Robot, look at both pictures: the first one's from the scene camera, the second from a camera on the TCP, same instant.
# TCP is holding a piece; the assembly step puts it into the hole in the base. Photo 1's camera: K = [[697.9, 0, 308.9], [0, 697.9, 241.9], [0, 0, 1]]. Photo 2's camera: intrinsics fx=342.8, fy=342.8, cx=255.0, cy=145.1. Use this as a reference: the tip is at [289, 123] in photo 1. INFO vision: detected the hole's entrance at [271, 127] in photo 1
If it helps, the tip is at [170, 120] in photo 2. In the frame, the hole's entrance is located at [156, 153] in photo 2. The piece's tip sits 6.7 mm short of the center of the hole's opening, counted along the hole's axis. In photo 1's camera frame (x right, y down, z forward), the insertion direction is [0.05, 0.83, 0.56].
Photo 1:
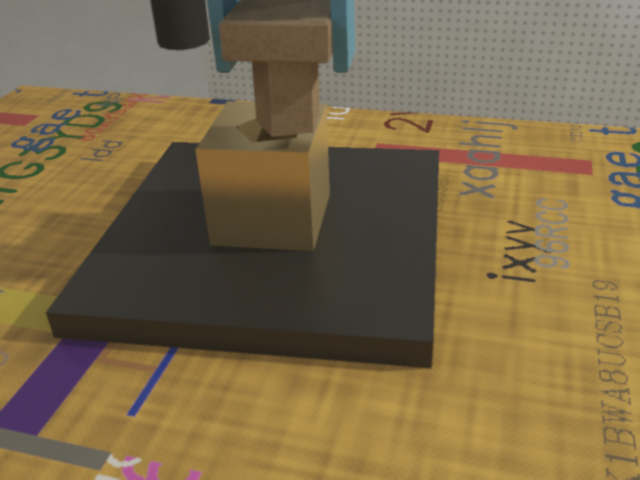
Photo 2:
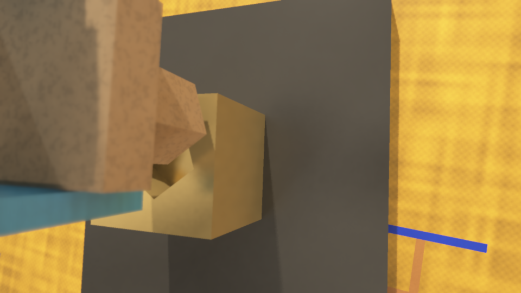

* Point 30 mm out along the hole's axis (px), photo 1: [265, 58]
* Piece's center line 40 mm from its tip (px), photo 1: [284, 24]
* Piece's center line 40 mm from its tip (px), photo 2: [57, 91]
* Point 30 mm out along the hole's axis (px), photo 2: [84, 148]
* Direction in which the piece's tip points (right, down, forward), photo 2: [0.35, 0.08, 0.93]
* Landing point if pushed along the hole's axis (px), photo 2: [182, 123]
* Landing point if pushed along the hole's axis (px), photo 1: [290, 138]
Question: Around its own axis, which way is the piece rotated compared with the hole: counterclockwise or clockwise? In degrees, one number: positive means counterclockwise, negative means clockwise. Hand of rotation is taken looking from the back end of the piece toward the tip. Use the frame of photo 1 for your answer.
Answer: 0
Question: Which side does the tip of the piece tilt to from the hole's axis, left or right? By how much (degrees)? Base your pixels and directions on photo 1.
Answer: Left, 1°
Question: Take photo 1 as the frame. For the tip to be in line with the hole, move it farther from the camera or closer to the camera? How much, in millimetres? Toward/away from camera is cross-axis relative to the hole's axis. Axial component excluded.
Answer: Farther, 12 mm
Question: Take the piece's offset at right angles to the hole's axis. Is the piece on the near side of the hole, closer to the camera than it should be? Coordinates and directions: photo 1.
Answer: Yes
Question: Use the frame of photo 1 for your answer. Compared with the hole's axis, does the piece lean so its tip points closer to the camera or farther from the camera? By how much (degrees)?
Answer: 0°
